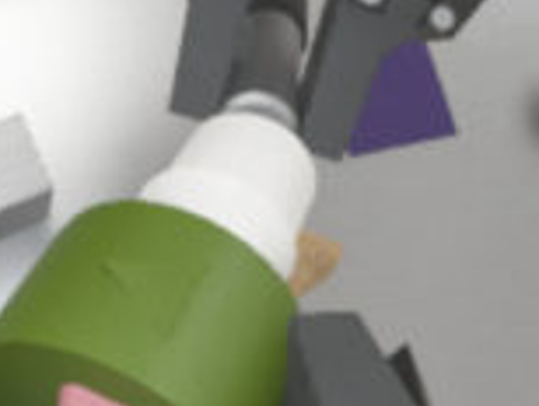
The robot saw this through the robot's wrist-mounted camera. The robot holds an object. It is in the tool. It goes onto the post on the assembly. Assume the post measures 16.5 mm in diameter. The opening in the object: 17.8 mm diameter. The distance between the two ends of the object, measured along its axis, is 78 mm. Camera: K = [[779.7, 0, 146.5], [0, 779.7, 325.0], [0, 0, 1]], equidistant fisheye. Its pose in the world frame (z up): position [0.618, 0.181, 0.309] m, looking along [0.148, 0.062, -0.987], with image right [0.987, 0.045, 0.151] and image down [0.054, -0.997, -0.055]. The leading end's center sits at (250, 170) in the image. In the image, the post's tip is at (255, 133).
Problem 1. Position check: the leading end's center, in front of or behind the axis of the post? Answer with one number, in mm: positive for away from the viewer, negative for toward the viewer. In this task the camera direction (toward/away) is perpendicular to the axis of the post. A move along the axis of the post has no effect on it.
0
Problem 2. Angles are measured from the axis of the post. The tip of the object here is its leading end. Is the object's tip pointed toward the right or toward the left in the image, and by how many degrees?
Toward the right, 13°
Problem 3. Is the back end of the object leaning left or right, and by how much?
Left, 13°
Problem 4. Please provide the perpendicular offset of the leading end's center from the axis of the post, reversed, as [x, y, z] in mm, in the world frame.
[-0.1, 0.2, 0.2]
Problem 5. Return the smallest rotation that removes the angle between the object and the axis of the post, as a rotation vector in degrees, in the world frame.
[-6, 9, 9]
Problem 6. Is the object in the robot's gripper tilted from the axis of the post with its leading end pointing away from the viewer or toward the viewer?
Toward
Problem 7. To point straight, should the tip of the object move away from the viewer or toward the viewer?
away
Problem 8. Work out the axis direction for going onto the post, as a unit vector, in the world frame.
[0.24, 0.74, -0.63]
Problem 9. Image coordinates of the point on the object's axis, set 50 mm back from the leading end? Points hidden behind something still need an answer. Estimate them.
(140, 369)
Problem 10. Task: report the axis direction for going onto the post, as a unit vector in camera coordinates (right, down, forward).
[0.18, -0.69, 0.70]
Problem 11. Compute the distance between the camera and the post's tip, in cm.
15.6 cm
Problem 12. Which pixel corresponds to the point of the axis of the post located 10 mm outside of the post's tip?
(252, 159)
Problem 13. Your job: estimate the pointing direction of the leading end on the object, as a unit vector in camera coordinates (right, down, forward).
[0.40, -0.69, 0.60]
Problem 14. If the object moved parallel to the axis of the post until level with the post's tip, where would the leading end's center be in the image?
(255, 134)
